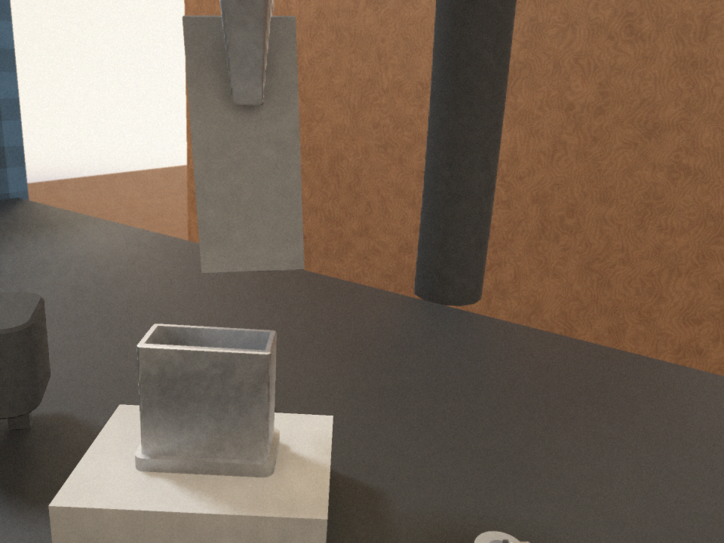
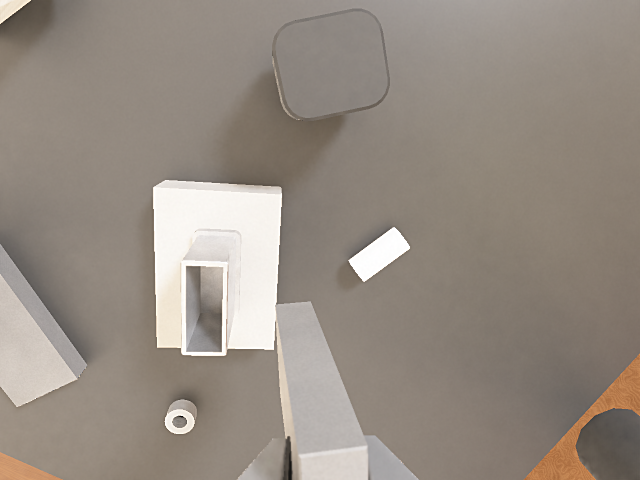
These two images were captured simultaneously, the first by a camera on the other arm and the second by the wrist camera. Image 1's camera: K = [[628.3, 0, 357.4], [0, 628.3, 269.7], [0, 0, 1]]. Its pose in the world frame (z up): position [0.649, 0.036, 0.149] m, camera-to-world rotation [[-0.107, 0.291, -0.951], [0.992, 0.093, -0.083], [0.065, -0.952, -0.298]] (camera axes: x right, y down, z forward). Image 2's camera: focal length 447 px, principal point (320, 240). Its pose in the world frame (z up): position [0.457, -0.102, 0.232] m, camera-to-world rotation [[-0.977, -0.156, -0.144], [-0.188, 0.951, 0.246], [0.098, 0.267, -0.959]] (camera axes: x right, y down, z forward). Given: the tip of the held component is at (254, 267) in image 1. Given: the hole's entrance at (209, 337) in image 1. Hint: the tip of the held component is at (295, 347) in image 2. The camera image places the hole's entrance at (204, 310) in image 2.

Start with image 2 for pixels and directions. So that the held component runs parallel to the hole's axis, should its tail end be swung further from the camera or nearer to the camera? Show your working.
If it were straight, the held component would be seen about 29° from end-on
It's seen about 25° from end-on
Its tail end leans 29 - 25 = 4° nearer to the camera, so its tip points further from the camera
Answer: further

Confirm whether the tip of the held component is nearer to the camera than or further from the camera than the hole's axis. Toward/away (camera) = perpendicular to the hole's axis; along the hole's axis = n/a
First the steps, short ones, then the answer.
Image 2: tip at (295, 347), hole at (204, 310)
Image 1: tip at (254, 267), hole at (209, 337)
Let g be the gap along the axis, d the offset away from image 2's camera, and s the offset to the right in image 2
s ≈ 36.2 mm
In image 2 it looks 3.1 mm out along the axis: 0.43 g + 0.88 d - 0.21 s = 3.1
In image 1 it looks 24.8 mm out along the axis: 0.92 g - 0.11 d + 0.39 s = 24.8
Solving: g = 12.3 mm, d = 6.1 mm
Answer: further

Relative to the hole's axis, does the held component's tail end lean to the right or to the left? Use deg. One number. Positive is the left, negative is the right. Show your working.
Tip at (295, 347)
50 mm back along its center line: (312, 426)
If it were straight, that would be at (303, 438)
The difference has a component of 7.5 px to the right
At about 3.63 px/mm, that's 7.5 / 3.63 = 2.1 mm
Its tail end leans asin(2.1 / 50) = 2° that way, so its tip points to the left
Answer: -2

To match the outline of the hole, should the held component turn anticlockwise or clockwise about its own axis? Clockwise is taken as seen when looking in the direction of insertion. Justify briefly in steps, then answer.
Across its tip, its midline runs from (278, 348) to (311, 345)
Matched to the hole, that would run from (278, 347) to (311, 347)
So it's rolled about 6° anticlockwise
Answer: clockwise
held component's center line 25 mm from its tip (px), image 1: (250, 199)
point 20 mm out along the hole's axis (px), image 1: (209, 277)
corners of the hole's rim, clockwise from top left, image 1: (157, 325), (270, 332), (265, 350), (143, 343)
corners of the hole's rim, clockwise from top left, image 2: (185, 265), (223, 266), (221, 352), (185, 351)
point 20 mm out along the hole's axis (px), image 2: (195, 334)
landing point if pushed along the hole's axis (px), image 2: (293, 331)
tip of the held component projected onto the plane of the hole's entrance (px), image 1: (253, 300)

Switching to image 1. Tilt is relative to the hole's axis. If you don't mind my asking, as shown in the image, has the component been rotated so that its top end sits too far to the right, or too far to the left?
Its top end sits 4° too far to the left.

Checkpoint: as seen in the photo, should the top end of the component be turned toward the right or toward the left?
right
